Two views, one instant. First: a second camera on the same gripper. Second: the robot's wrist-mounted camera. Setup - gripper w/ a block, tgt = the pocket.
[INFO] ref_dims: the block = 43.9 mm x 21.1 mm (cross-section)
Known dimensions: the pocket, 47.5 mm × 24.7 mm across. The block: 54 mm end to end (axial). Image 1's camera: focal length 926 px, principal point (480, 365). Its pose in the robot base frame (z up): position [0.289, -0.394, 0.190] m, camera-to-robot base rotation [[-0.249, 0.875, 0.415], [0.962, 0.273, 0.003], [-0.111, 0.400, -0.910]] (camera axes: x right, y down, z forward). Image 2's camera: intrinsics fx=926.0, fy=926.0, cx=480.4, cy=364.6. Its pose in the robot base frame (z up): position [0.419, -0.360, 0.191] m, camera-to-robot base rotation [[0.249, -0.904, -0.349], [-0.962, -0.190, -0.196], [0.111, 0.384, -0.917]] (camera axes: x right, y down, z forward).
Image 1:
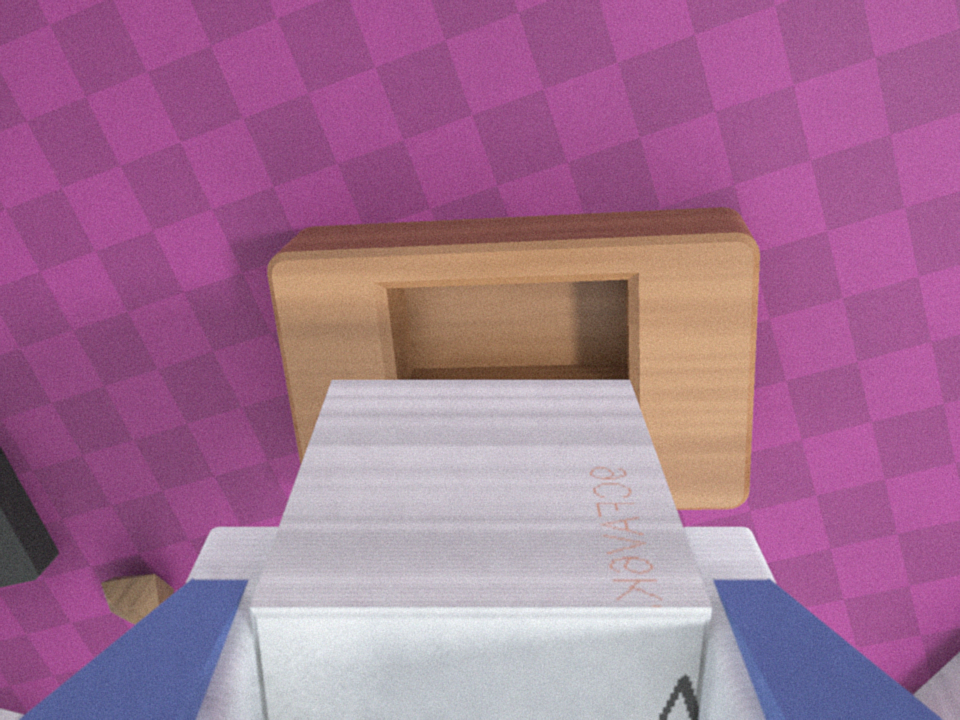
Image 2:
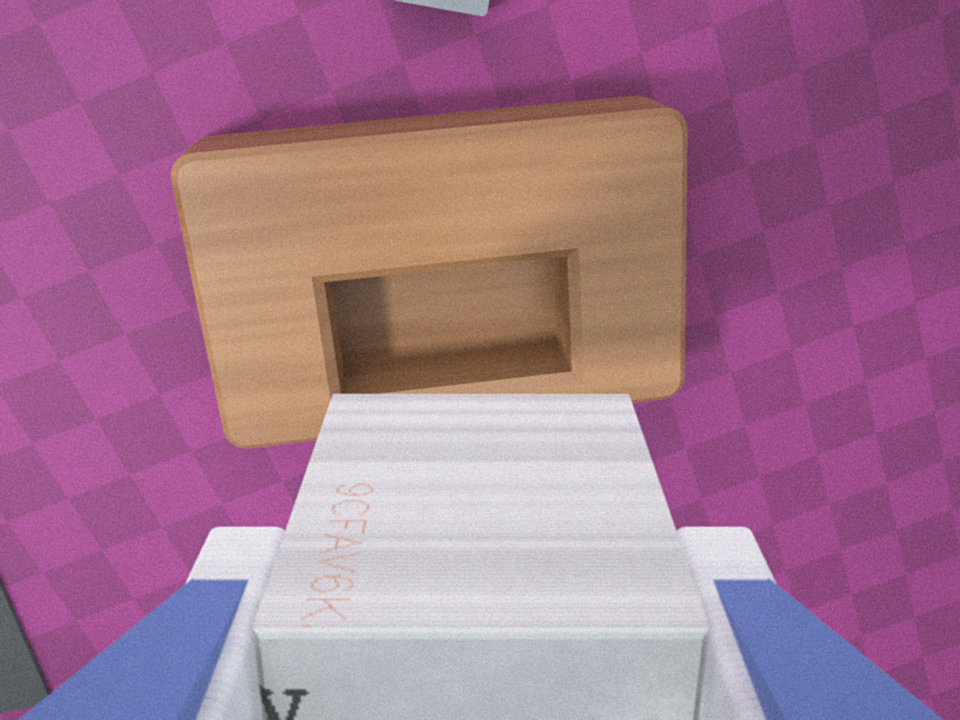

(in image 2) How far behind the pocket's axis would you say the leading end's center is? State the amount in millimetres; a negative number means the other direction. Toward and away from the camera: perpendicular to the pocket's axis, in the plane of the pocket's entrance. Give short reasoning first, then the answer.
Image 2: leading end at (480, 454), pocket at (453, 331)
Image 1: leading end at (480, 441), pocket at (508, 346)
Let g be the gap along the axis, d the offset away from image 2's camera, and s the offset to the right in image 2
s ≈ -0.2 mm
In image 2 it looks 19.3 mm out along the axis: 0.36 g + 0.93 d = 19.3
In image 1 it looks 15.0 mm out along the axis: 0.39 g - 0.85 d + 0.35 s = 15.0
Solving: g = 45.5 mm, d = 3.1 mm
=> 3.1

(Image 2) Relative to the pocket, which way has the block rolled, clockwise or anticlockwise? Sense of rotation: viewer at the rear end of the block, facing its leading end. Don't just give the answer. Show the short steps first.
Across its leading end, its midline runs from (342, 454) to (618, 454)
Matched to the pocket, that would run from (343, 463) to (619, 445)
So it's rolled about 4° clockwise
=> clockwise

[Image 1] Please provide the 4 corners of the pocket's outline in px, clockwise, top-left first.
(384, 291), (628, 282), (630, 399), (398, 404)

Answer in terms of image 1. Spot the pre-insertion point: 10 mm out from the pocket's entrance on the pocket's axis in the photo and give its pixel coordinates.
(503, 366)

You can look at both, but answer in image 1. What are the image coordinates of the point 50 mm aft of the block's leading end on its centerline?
(480, 669)

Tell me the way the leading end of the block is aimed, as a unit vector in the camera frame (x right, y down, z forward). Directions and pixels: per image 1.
[0.00, -0.39, 0.92]

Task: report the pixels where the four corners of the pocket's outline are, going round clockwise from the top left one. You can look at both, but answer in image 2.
(323, 285), (569, 259), (574, 375), (341, 402)

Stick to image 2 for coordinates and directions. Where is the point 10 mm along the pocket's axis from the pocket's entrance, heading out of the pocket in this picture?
(457, 350)

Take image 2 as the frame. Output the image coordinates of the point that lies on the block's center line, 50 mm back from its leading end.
(480, 686)

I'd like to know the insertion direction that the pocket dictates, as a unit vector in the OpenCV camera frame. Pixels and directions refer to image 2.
[-0.11, -0.38, 0.92]

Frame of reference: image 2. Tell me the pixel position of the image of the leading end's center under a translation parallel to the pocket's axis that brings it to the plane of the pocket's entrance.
(455, 346)

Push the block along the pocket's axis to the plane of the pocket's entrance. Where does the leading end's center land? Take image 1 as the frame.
(506, 331)
